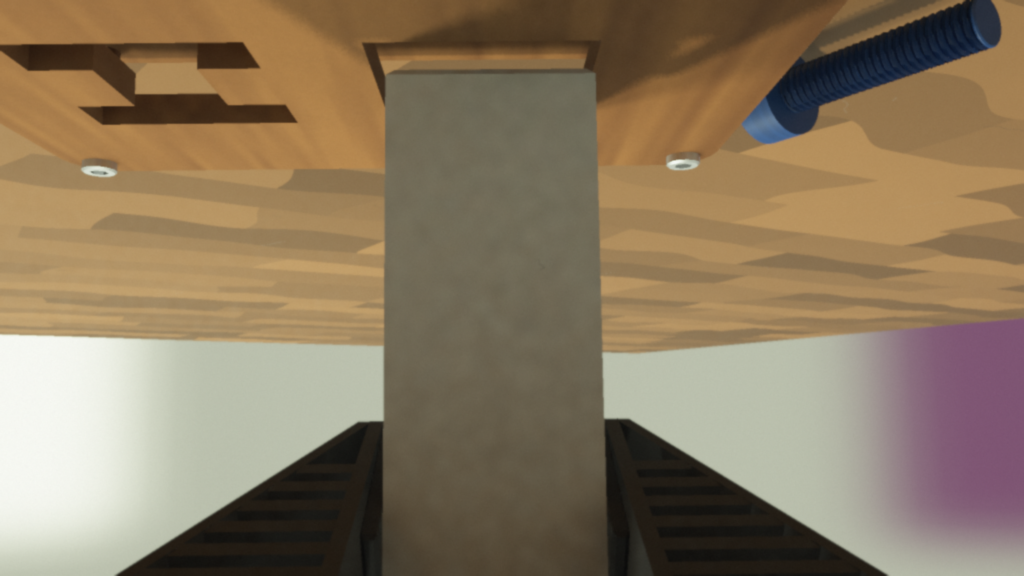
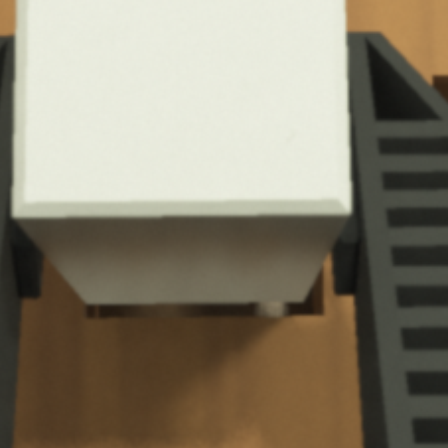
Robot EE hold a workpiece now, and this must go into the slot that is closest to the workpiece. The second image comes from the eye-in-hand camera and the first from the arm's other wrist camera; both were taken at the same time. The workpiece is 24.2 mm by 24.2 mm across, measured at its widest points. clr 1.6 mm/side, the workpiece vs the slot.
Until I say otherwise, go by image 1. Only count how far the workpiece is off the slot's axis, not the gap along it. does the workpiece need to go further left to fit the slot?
yes
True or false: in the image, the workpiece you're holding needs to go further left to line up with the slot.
True
